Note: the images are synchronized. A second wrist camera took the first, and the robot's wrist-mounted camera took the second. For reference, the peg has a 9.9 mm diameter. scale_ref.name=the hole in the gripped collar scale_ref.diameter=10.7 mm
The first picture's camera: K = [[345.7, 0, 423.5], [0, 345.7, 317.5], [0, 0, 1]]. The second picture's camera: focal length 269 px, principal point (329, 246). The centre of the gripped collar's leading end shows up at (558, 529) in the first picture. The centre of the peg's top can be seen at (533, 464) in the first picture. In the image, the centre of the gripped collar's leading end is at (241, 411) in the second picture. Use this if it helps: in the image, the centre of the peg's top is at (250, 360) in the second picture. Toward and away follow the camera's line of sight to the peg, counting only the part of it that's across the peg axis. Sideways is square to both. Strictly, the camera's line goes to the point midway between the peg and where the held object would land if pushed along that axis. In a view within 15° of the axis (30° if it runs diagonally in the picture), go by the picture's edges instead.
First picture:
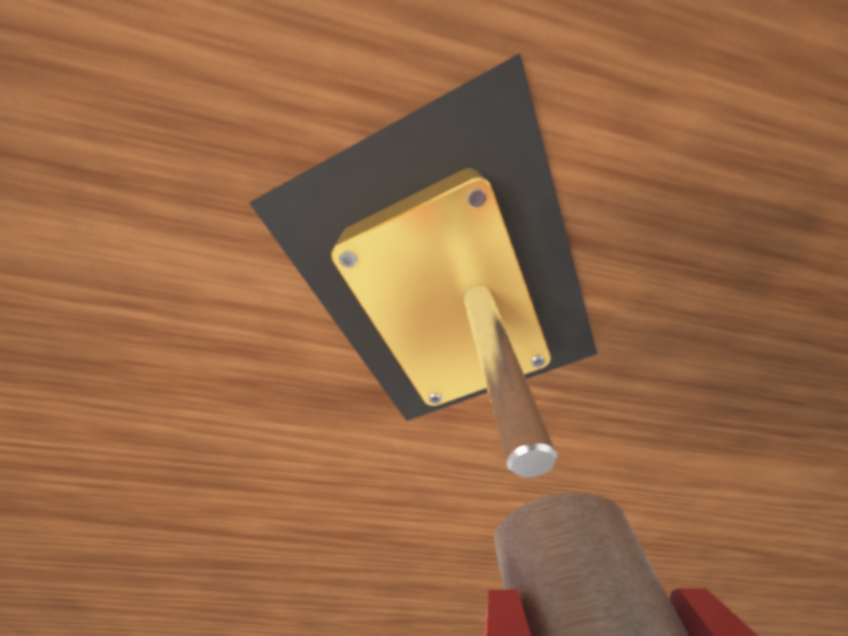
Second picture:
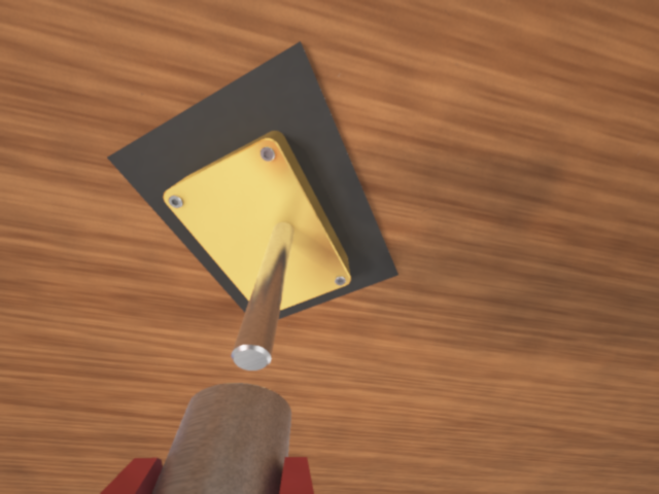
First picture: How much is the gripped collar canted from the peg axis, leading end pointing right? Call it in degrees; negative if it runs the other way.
-0.5
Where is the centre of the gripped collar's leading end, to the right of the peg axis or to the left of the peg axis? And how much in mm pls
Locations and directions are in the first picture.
Right, 0.4 mm
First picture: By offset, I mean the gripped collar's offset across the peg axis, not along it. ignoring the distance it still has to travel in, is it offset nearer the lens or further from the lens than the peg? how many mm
further from the lens, 0.7 mm
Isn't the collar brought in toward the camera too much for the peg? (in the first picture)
No
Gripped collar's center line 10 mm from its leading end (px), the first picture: (583, 603)
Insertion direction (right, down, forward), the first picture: [-0.03, -0.52, 0.85]
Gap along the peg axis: 12.1 mm
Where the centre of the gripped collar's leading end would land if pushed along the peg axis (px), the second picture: (253, 361)
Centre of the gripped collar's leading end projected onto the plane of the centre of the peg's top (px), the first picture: (536, 465)
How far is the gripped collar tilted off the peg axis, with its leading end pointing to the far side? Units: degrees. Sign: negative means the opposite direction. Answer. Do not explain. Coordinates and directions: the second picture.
0.4
